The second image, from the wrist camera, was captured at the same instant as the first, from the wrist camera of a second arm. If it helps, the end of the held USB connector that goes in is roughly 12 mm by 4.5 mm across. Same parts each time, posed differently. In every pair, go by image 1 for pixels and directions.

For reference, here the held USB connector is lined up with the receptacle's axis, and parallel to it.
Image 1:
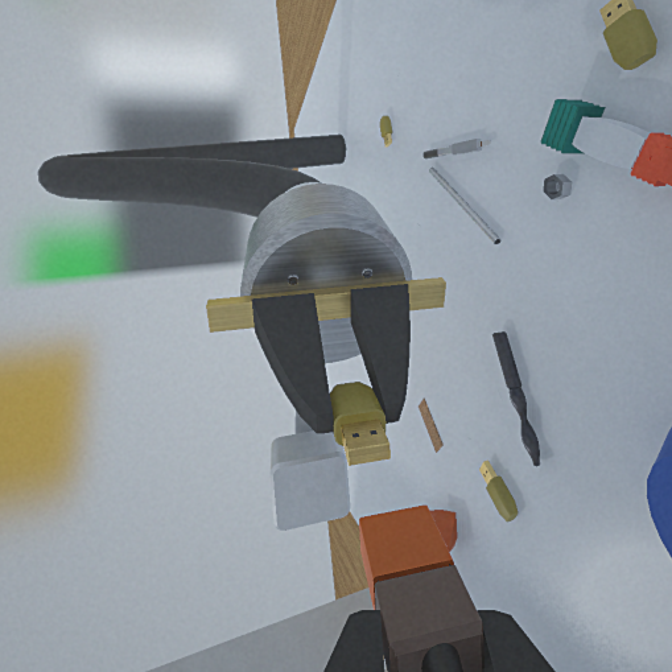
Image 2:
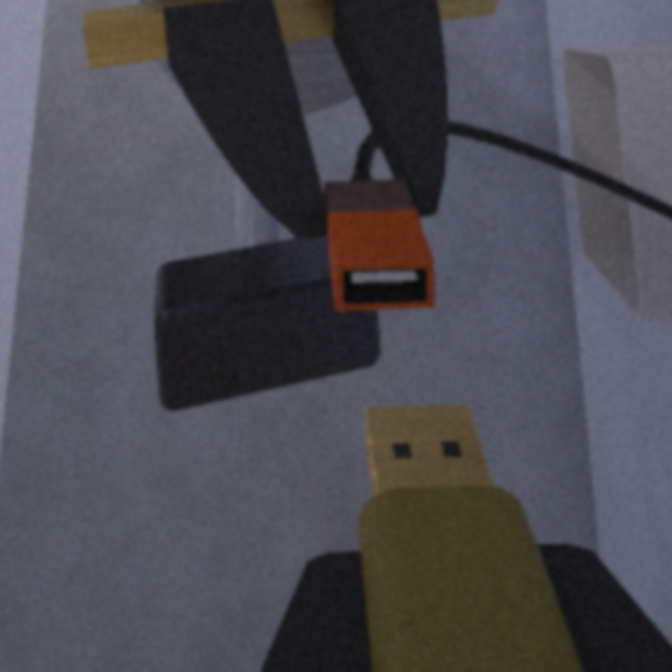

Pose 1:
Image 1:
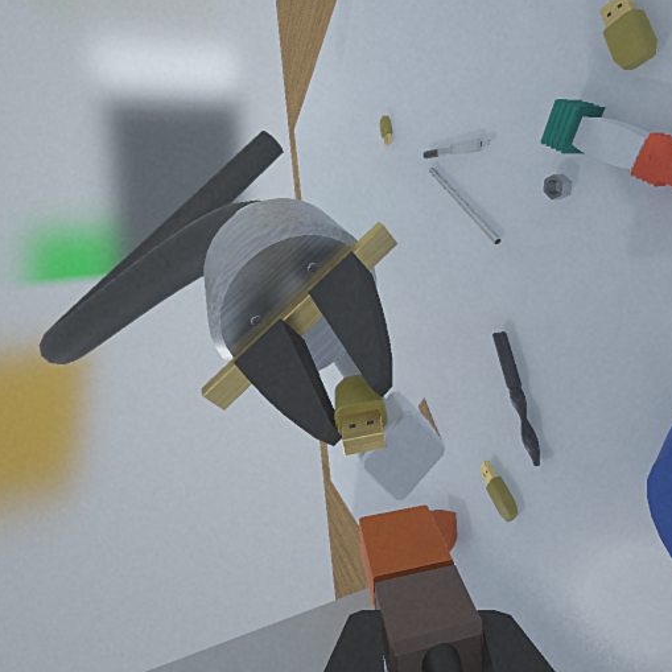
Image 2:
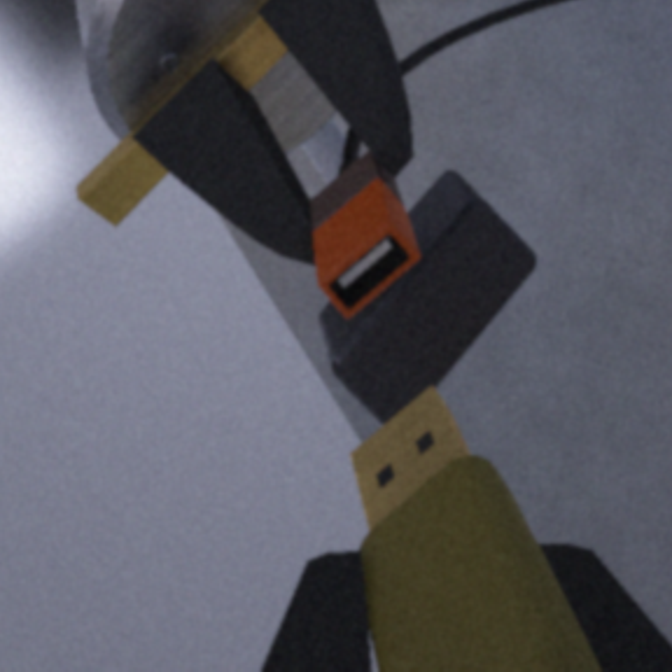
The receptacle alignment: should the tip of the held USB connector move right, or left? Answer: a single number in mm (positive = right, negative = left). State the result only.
0

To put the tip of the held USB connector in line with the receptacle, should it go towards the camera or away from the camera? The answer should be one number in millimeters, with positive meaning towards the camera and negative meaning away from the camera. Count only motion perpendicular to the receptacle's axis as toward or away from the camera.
-2

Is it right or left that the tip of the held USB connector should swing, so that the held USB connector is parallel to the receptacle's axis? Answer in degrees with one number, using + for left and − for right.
-8

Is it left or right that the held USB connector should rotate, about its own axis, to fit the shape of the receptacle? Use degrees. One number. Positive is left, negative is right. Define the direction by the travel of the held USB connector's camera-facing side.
-7
